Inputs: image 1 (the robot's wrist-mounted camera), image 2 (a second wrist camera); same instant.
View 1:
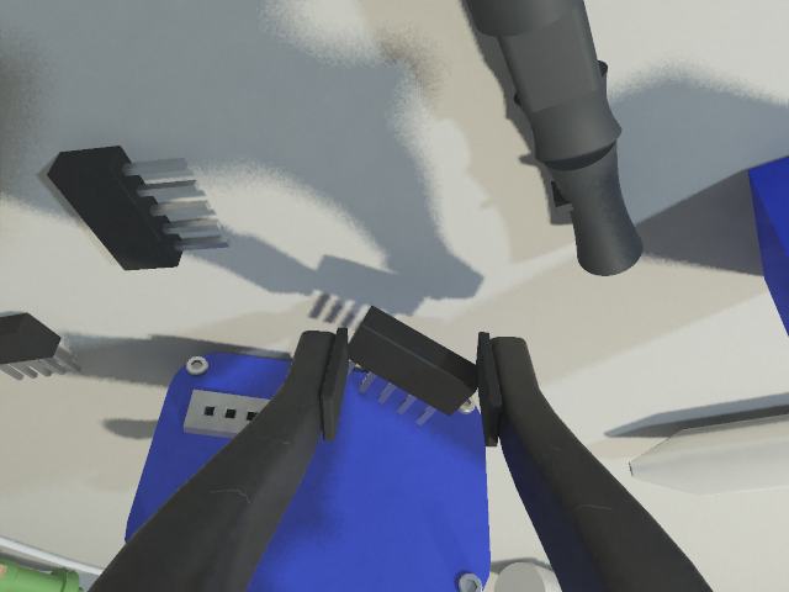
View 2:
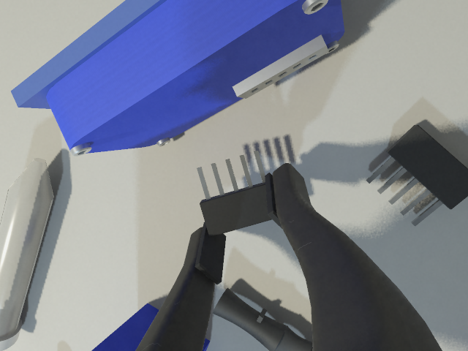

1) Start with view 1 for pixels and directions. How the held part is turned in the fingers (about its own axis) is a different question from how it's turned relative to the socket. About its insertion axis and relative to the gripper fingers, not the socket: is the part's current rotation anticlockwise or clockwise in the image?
clockwise
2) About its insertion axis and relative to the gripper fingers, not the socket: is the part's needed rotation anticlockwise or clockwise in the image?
anticlockwise
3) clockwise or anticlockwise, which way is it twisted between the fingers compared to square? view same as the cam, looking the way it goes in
clockwise
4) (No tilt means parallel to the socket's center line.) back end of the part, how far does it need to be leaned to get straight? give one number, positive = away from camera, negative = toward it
-3°
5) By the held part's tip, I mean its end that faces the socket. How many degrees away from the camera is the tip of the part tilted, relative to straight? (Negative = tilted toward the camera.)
-3°
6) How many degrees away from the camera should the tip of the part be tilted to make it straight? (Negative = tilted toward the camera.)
3°
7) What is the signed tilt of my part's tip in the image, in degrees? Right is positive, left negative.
-10°
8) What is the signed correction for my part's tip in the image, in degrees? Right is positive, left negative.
10°
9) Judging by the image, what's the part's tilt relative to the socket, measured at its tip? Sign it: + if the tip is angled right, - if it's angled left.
-10°
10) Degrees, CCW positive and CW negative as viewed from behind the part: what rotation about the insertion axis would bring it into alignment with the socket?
19°
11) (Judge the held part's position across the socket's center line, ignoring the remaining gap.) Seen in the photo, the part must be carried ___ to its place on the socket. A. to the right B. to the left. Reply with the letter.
B
